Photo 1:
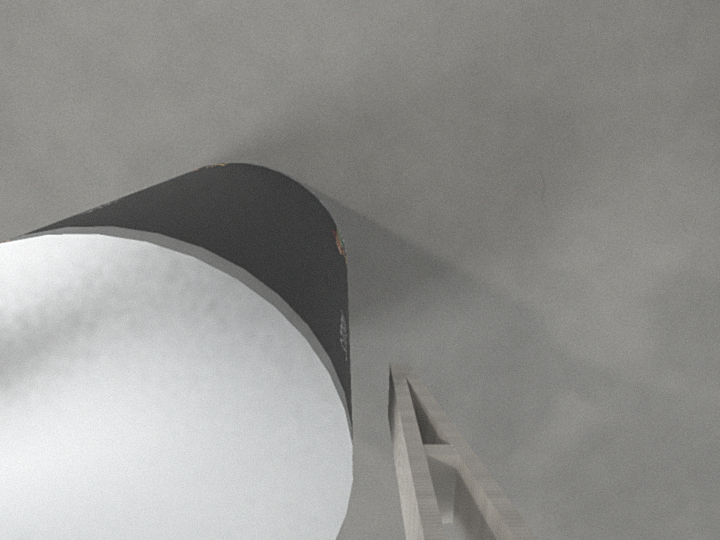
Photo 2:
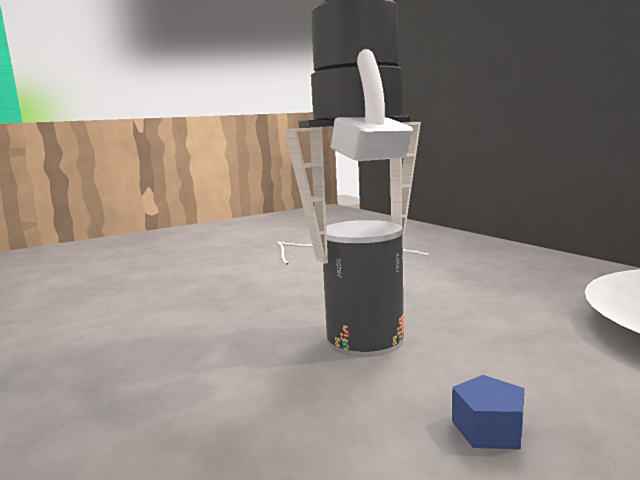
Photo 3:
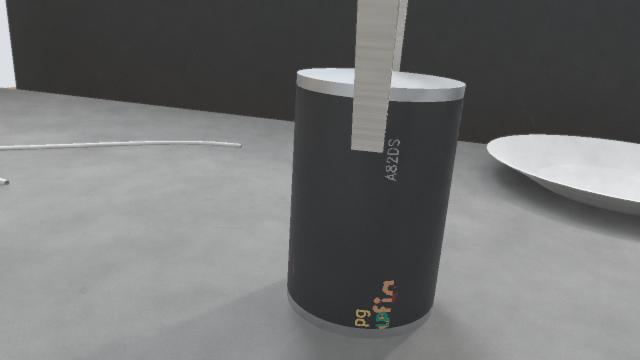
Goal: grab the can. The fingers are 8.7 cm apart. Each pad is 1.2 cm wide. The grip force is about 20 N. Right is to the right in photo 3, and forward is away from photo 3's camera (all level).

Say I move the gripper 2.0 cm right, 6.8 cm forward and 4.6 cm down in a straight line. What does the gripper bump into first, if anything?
The can
